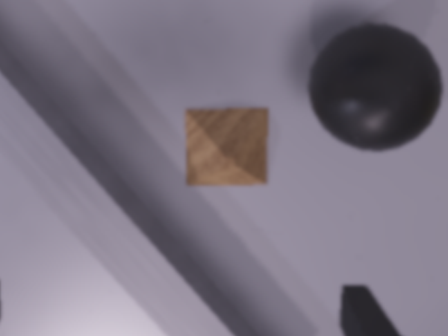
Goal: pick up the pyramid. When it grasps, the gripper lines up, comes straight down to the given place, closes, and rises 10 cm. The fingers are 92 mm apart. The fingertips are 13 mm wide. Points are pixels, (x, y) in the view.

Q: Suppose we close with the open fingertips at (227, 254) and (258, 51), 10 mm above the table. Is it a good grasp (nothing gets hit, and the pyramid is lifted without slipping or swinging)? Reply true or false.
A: false
